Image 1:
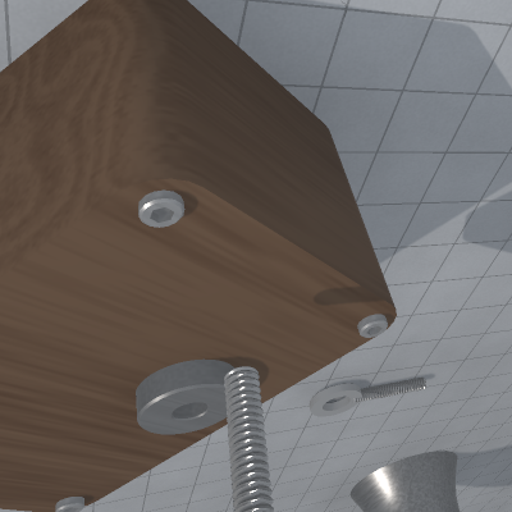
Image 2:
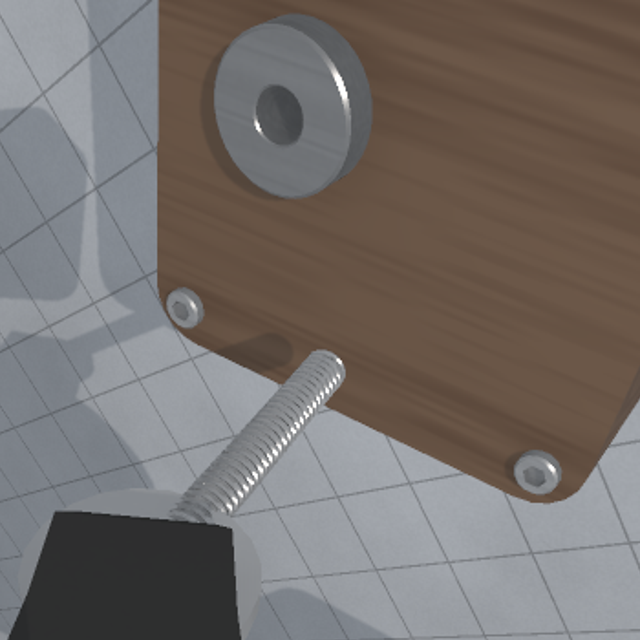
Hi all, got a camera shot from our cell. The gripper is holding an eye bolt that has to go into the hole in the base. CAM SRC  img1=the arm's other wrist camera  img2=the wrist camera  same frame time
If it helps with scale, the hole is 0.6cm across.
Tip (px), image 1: (241, 375)
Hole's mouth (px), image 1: (190, 411)
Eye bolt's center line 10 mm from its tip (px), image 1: (247, 444)
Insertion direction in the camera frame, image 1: [-0.28, -0.68, 0.68]
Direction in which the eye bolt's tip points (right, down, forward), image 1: [-0.22, -0.62, 0.75]
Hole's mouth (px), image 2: (278, 116)
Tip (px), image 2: (326, 368)
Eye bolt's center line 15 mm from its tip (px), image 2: (265, 439)
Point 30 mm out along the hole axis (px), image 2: (87, 214)
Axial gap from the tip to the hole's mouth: 7 mm
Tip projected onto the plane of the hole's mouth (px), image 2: (359, 340)
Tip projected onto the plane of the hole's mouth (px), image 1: (233, 329)
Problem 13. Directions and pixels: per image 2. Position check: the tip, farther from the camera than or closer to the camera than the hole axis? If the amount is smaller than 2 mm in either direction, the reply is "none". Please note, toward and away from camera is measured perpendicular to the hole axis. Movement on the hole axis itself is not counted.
Farther
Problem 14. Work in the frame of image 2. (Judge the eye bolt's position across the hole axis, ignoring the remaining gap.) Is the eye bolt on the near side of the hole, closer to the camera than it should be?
No
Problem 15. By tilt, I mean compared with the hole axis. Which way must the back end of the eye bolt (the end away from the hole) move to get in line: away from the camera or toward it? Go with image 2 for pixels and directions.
Away from the camera
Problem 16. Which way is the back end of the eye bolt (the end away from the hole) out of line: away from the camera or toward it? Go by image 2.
Toward it
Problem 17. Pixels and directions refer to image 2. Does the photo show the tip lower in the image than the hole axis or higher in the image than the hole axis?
Lower
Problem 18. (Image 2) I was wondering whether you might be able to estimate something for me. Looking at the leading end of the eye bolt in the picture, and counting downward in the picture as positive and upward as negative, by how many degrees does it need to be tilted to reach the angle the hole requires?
+5°
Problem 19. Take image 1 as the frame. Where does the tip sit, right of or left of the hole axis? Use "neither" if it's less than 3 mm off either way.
Right
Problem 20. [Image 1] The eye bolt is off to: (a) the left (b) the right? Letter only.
b
